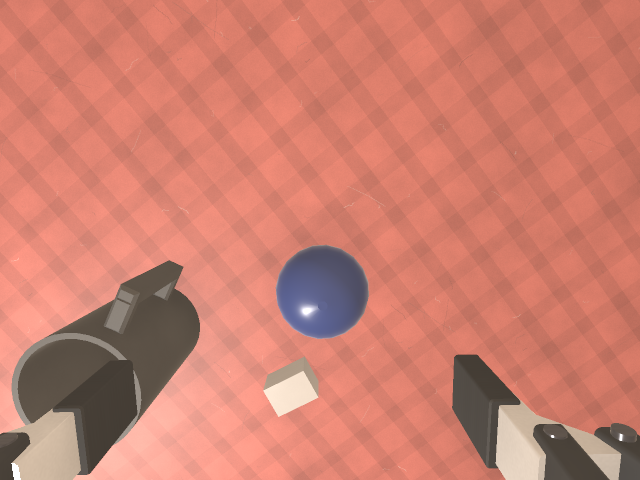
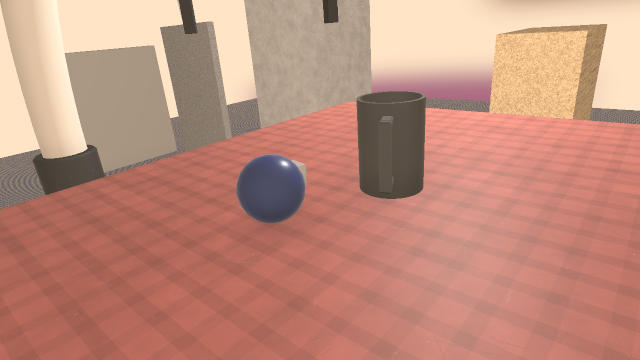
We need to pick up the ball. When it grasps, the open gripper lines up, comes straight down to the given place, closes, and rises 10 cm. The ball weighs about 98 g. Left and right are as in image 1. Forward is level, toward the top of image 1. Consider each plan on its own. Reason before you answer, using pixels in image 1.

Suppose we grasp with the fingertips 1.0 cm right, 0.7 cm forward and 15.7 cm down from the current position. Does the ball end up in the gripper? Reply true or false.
Open fingertips: [251, 266] and [392, 264]
Their height above the table: 2.4 cm
Way in: clear.
The fingers overlap it by 4.3 cm from their tips.
Width at the pads: 6.5 cm
Once gripped, the pads press on it about 20° from head-on.
Weight: about 98 g
Center of mass: [322, 291], 1.7 cm horizontally from the middle of where it's gripped
The pads can hold that.
Answer: true

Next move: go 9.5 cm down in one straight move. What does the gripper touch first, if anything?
Path of the gripper's tip: [294, 385] to [305, 299]
Height above the table: 18.1 cm to 8.6 cm
Nothing is in the way.
Answer: Nothing

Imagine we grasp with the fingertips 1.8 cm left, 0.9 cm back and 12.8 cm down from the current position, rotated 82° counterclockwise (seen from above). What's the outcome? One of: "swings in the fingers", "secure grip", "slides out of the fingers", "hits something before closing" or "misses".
Open fingertips: [272, 370] and [288, 220]
Their height above the table: 5.2 cm
Way in: clear.
The fingers overlap it by 0.9 cm from their tips.
They meet a corner or a slope.
That's too steep for friction to hold.
Answer: slides out of the fingers

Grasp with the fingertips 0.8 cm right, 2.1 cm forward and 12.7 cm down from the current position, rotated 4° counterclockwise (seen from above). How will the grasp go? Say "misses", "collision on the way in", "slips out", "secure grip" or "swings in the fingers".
Open fingertips: [240, 260] and [399, 247]
Their height above the table: 5.4 cm
Way in: clear.
The fingers overlap it by 0.4 cm from their tips.
They meet a corner or a slope.
That's too steep for friction to hold.
Answer: slips out
